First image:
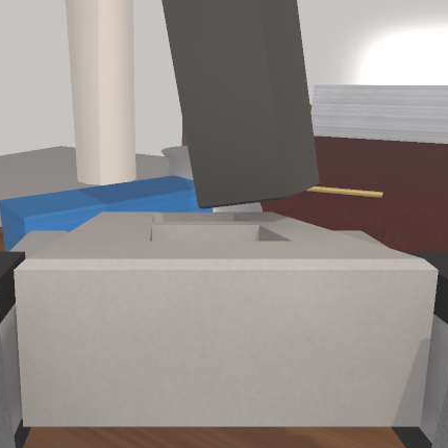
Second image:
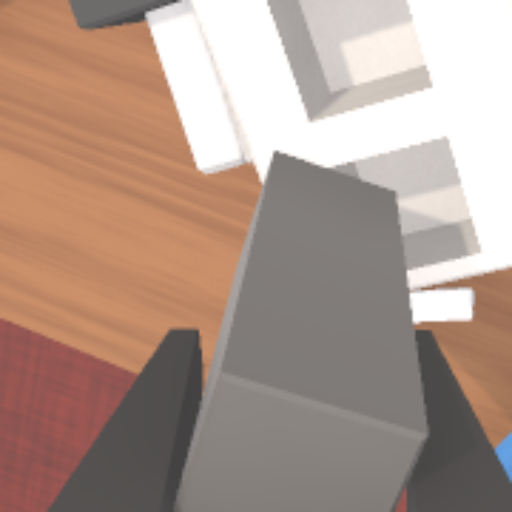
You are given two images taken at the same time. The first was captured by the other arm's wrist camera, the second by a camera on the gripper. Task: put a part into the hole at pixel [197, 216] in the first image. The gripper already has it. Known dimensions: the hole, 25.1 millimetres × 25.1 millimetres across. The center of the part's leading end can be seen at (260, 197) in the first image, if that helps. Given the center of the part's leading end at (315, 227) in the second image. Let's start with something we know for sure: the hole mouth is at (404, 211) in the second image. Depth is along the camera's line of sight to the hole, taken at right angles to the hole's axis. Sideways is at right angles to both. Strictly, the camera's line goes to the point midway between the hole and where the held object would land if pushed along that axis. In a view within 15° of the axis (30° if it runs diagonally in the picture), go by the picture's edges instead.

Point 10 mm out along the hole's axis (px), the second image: (397, 230)
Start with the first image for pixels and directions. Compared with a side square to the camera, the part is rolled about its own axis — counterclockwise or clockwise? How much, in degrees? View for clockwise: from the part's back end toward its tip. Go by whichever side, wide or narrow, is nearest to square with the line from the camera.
25° clockwise
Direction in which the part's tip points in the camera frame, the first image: [0.19, 0.97, 0.18]
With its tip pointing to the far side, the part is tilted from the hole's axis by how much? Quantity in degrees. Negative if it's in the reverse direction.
2
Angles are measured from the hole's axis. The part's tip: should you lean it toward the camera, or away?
toward
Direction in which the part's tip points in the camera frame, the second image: [-0.02, -0.45, 0.89]
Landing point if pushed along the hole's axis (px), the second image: (321, 216)
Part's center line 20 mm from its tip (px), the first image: (249, 123)
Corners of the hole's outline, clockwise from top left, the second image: (325, 168), (447, 135), (482, 253), (365, 280)
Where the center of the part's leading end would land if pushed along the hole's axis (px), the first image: (259, 217)
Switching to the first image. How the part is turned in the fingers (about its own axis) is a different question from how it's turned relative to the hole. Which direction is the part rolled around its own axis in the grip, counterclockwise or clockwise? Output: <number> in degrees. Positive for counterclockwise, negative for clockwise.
-19
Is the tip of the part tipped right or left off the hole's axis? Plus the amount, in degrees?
11° right
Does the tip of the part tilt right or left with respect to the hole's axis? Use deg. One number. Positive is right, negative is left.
11
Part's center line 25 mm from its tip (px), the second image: (311, 273)
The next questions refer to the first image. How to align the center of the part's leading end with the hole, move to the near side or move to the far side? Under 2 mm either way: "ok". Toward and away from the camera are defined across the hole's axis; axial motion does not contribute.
ok
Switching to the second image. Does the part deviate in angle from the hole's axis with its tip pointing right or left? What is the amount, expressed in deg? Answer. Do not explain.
8° left
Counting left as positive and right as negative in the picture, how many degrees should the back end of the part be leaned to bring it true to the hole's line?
8°
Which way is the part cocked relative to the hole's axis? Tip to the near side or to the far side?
Far side
